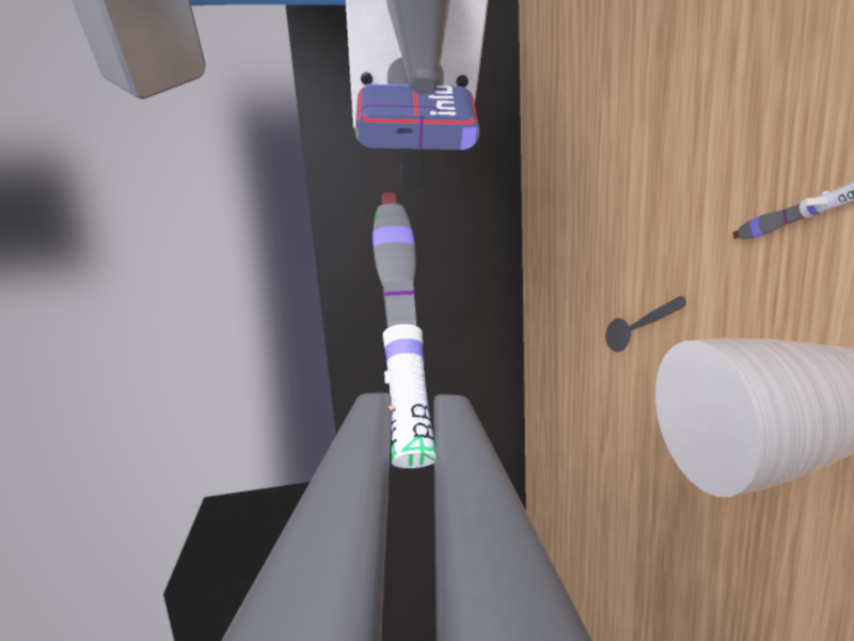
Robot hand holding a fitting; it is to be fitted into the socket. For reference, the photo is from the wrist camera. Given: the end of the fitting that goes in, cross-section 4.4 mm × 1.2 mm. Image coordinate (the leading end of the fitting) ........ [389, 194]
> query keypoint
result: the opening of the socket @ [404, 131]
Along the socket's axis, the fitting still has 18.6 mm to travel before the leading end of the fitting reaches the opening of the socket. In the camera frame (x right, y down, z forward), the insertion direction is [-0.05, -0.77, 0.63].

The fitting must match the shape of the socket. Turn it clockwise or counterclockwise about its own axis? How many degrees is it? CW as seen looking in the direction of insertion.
0°
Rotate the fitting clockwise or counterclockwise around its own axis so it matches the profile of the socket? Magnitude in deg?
0°
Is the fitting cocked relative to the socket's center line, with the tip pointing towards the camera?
yes
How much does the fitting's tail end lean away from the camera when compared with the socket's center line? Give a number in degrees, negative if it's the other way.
2
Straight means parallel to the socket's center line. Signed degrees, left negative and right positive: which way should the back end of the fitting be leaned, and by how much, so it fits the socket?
-3°
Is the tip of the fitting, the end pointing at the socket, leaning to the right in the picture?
No
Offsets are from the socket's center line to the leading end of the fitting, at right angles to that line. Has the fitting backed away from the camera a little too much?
Yes
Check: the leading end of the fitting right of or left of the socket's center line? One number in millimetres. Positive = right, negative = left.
-4.8
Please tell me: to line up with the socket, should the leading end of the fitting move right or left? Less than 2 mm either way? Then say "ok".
right
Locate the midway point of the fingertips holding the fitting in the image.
[413, 401]
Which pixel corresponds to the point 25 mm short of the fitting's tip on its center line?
[395, 258]
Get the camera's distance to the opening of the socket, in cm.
16.3 cm
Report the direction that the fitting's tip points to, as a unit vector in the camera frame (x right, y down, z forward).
[-0.11, -0.79, 0.60]
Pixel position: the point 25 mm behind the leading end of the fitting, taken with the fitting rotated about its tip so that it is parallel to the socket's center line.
[389, 256]
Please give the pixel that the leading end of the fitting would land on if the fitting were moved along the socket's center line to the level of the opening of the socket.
[389, 156]
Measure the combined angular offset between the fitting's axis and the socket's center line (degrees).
4
